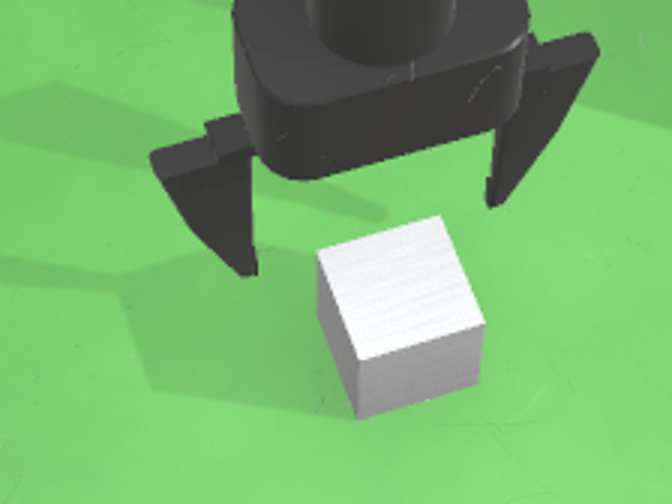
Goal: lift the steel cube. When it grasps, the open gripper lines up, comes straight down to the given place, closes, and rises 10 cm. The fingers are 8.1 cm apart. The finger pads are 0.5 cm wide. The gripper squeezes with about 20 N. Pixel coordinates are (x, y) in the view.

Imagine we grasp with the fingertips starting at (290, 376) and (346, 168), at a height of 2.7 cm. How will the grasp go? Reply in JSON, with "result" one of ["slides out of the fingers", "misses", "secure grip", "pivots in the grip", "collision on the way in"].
{"result": "slides out of the fingers"}
